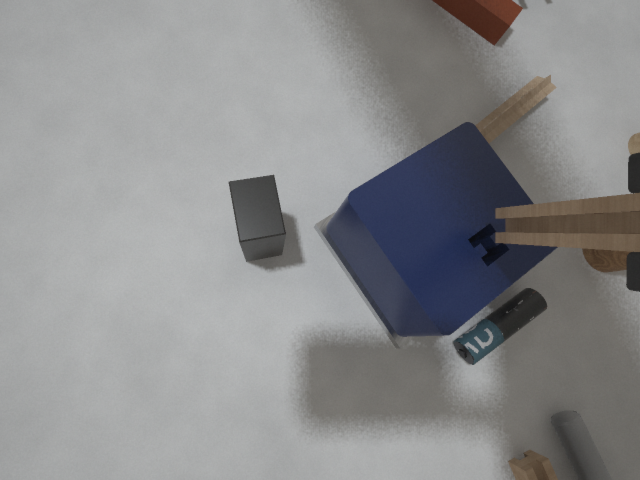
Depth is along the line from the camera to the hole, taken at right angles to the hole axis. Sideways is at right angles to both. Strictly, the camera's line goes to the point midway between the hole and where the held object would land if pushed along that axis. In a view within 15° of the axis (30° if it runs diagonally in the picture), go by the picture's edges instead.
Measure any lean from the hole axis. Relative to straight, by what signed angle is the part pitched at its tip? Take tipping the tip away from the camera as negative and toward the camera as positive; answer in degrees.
-13°

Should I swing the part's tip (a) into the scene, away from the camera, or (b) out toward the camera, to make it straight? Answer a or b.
b

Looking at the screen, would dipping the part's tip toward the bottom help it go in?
Yes

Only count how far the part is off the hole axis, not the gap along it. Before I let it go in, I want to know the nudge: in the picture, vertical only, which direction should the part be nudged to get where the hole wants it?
Down

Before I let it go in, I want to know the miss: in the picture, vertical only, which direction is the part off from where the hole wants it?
Up

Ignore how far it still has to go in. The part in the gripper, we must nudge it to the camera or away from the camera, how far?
To the camera, 2.2 mm.

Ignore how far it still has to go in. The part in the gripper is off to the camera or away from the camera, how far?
Away from the camera, 2.2 mm.

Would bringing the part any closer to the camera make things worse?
No

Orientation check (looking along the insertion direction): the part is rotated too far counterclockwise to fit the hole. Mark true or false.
False

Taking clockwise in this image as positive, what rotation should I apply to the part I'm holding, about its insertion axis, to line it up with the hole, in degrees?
-31°
